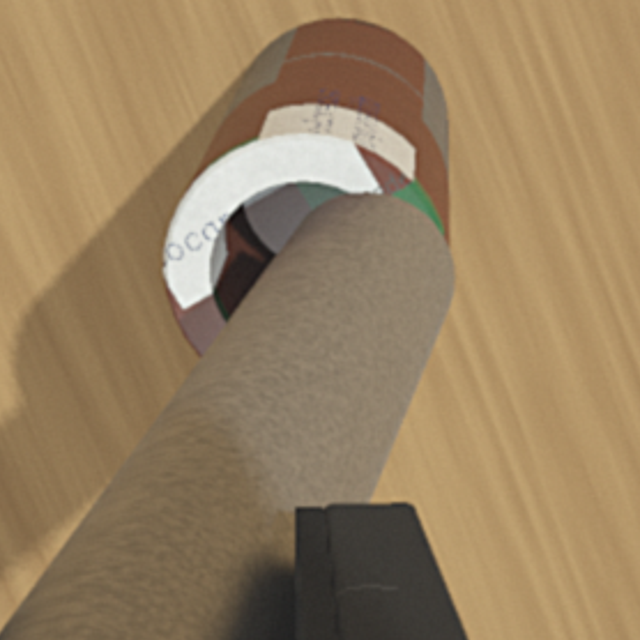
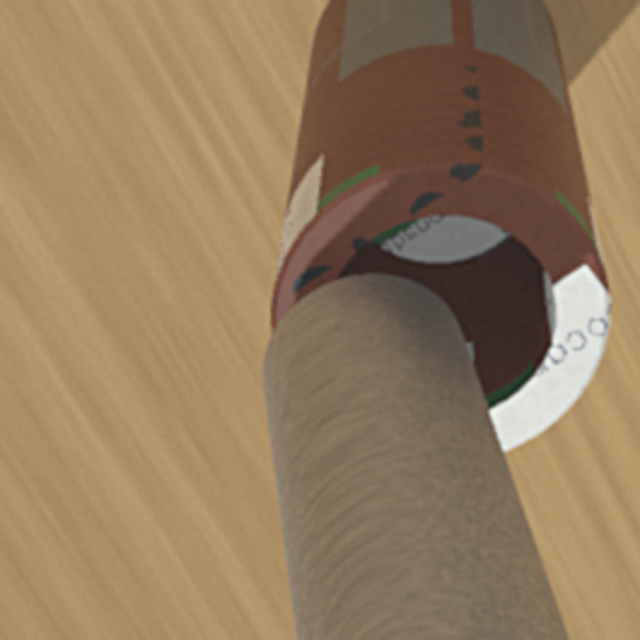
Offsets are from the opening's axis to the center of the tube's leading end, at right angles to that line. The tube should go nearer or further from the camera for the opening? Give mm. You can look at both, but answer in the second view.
Nearer, 1.7 mm.
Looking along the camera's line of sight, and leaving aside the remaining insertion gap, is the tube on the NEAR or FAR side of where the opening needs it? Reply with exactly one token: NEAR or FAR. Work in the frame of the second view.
FAR
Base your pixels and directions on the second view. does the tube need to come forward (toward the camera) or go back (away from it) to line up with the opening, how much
forward, 1.7 mm
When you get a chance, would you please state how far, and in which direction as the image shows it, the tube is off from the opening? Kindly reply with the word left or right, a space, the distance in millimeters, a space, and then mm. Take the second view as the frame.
left 5.1 mm
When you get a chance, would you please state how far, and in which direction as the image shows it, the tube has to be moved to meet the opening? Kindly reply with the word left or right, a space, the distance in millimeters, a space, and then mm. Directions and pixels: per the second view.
right 5.1 mm
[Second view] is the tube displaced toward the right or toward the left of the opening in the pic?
toward the left
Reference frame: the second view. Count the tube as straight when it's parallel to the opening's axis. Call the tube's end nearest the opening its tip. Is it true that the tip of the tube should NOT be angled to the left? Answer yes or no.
yes
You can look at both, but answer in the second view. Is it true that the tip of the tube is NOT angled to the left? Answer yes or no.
no
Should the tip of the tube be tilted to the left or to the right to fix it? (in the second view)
The tip should be tilted to the right.
